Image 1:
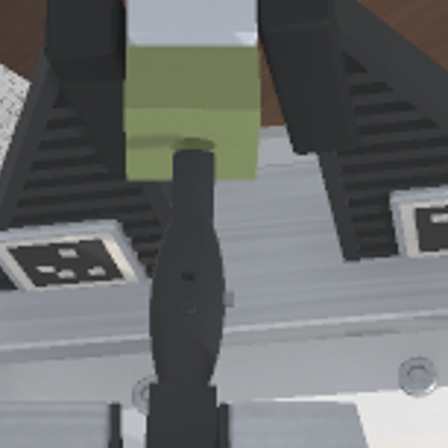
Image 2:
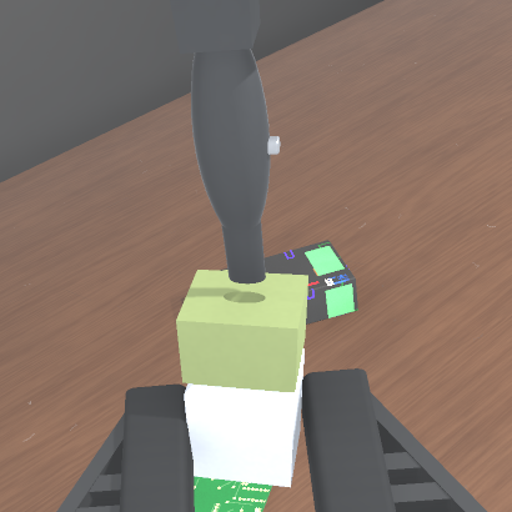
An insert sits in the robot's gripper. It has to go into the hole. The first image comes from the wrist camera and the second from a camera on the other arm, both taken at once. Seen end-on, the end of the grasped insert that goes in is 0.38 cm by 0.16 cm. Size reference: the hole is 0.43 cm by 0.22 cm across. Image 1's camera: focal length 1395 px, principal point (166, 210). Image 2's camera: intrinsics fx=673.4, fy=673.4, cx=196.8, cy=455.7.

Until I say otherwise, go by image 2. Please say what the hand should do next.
Tilt the insert's rear end 4.4° right and 9.4° away from the camera, pivoting on its leading end. Shift the insert 0.8 mm toward the camera. Then guide it straight in.
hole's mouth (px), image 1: (192, 145)
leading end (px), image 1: (194, 153)
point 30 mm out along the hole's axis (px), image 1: (195, 442)
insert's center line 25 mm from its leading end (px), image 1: (181, 421)
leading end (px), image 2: (247, 278)
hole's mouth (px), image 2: (244, 297)
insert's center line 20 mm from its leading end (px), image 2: (224, 72)
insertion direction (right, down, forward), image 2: [0.07, 0.71, 0.70]
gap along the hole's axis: 1.6 mm
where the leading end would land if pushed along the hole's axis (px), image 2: (247, 292)
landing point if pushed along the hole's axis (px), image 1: (194, 139)
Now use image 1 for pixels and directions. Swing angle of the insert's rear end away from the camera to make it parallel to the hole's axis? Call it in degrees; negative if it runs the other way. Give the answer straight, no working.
-9.9
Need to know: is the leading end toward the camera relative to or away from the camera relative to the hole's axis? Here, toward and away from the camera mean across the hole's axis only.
toward
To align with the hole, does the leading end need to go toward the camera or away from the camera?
away
